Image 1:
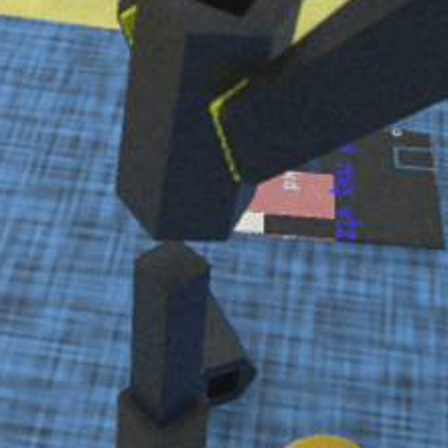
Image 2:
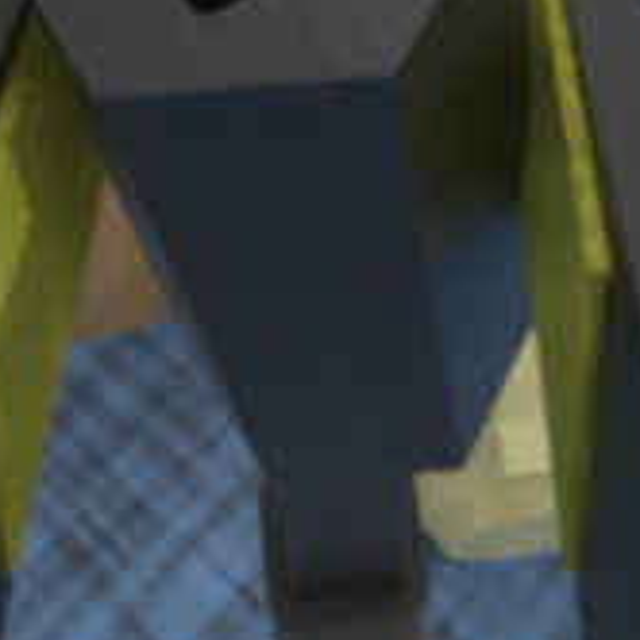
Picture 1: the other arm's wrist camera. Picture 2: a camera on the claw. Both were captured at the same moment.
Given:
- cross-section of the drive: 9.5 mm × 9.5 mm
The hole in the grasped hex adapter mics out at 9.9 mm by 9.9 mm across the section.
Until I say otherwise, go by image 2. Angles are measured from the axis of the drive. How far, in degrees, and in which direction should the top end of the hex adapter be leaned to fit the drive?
6.0° to the right
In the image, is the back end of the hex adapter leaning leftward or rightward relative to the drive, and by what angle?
Leftward, 6.0°
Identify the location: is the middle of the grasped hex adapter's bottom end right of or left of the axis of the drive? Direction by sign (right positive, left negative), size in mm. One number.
1.9
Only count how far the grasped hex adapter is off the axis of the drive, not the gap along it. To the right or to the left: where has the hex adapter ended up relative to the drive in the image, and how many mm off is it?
To the right, 1.9 mm
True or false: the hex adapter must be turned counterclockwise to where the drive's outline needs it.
False
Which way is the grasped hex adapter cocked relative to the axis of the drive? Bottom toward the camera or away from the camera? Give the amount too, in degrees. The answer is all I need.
Away, 0.6°
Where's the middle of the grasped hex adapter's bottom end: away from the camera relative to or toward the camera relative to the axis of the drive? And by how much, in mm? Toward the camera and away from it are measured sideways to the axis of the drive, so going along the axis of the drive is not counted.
Toward, 3.1 mm
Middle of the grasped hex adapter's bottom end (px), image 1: (185, 195)
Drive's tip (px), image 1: (172, 263)
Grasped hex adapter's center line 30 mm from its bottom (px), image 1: (210, 54)
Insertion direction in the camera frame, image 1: [-0.06, 0.71, 0.70]
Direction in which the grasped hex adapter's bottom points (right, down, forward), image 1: [-0.13, 0.65, 0.75]
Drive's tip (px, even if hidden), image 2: (334, 354)
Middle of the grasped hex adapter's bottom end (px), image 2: (361, 317)
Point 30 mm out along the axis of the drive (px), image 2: (323, 121)
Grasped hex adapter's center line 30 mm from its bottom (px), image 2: (291, 48)
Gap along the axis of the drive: 12.3 mm
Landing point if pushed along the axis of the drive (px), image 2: (363, 397)
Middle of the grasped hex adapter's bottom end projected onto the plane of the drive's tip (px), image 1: (181, 248)
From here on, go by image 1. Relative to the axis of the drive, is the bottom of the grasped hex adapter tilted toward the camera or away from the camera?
Away
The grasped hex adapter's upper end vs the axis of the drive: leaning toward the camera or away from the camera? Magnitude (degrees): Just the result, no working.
Toward, 4.3°
